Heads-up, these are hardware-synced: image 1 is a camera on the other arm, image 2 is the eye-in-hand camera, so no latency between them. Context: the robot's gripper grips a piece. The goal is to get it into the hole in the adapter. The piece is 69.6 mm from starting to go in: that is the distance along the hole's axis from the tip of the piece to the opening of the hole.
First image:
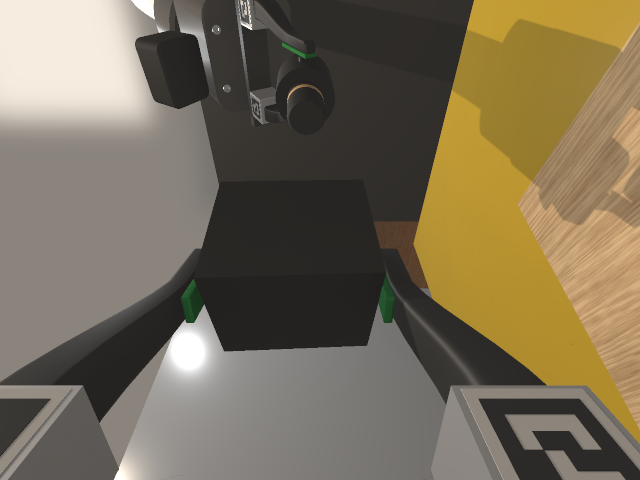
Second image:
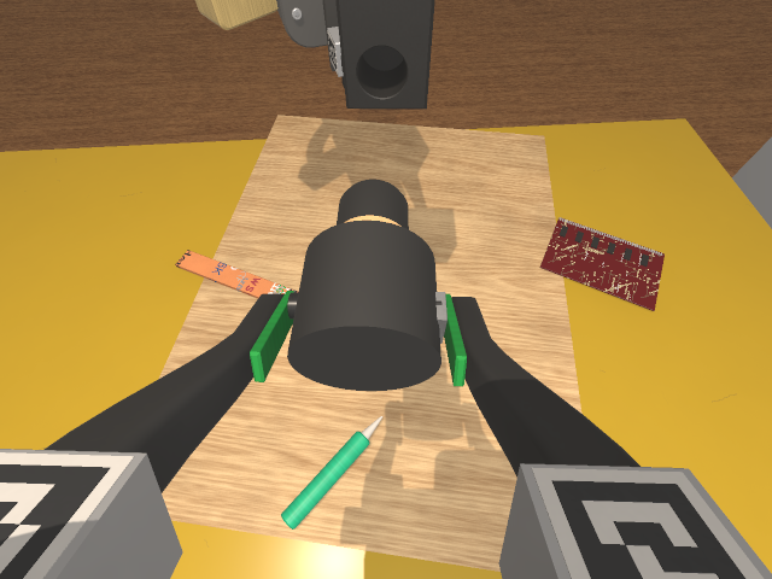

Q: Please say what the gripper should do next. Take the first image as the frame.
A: It's lined up and straight, so slide it straight in.
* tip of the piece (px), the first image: (306, 118)
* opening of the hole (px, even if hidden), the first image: (311, 217)
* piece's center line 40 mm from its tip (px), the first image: (304, 86)
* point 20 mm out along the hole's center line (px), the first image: (309, 180)
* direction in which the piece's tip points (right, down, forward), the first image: [0.05, 0.71, -0.71]
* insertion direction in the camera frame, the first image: [0.05, 0.71, -0.70]
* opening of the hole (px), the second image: (382, 73)
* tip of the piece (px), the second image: (374, 203)
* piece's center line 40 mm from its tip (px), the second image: (366, 334)
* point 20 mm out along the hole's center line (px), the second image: (380, 103)
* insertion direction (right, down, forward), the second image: [0.03, -0.82, 0.57]
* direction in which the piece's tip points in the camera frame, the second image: [0.02, -0.82, 0.57]
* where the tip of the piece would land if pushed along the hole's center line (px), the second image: (382, 74)
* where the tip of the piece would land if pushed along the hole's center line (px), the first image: (311, 217)
